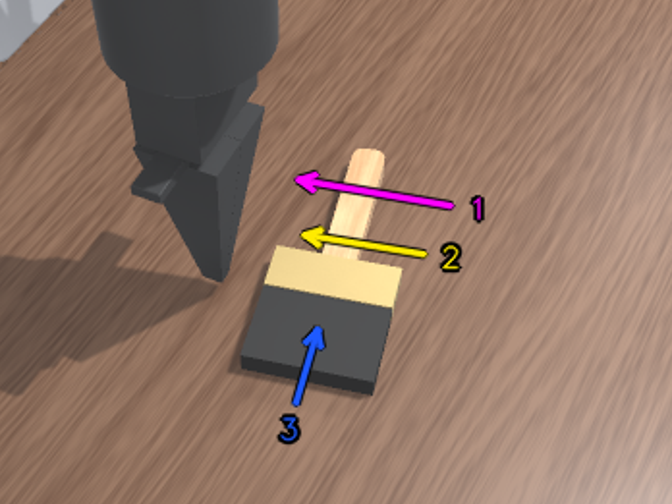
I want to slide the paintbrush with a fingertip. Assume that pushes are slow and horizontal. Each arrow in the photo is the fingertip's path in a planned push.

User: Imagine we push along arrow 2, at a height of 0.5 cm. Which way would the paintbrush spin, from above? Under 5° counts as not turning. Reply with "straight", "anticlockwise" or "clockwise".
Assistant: anticlockwise

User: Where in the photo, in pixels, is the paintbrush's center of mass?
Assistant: (333, 282)

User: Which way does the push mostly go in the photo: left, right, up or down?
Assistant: left

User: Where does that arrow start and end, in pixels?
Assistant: From (423, 254) to (304, 235)
